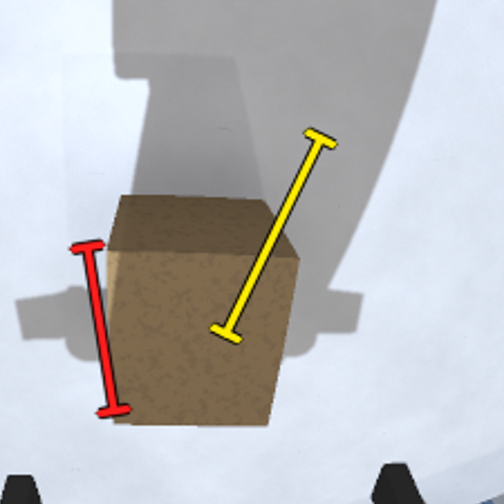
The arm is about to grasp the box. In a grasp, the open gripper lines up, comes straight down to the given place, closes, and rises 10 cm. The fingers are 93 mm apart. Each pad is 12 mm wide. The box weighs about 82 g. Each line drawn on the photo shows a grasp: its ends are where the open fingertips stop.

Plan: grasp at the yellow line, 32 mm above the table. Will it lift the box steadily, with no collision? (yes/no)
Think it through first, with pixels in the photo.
Open fingertips: (225, 333) and (320, 138)
Way in: a finger hits the box at (241, 397).
Answer: no
